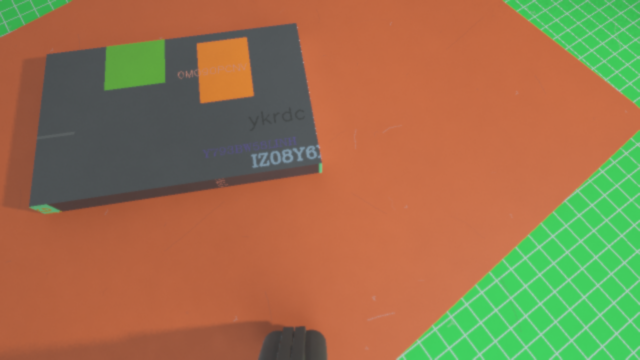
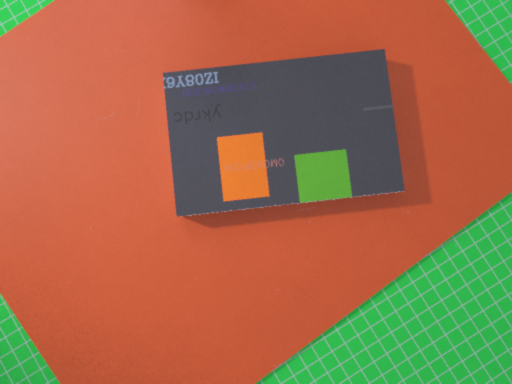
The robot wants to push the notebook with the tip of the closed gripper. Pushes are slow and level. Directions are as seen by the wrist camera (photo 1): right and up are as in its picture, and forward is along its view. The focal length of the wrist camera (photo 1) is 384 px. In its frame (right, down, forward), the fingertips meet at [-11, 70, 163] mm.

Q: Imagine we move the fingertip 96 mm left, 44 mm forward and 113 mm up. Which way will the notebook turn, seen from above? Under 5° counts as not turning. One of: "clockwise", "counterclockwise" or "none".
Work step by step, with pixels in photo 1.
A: The push goes from [294, 344] to [121, 100].
In photo 1, it goes mostly up.
The center of mass is at [180, 111].
The push's line passes left of the center of mass.
Pushing up, left of the center of mass, turns it clockwise.
Answer: clockwise

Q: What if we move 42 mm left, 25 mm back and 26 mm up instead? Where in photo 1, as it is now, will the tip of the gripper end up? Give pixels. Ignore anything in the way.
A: [174, 300]
